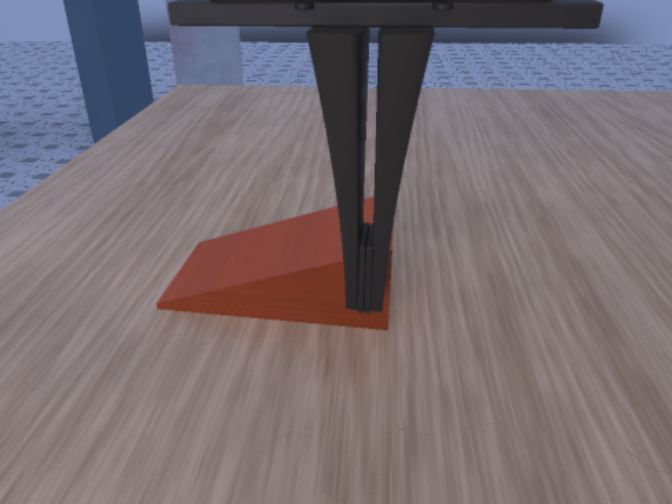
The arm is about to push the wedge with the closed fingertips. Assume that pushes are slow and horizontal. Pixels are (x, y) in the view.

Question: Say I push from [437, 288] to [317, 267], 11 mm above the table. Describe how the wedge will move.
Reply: It slides along with almost no turn.
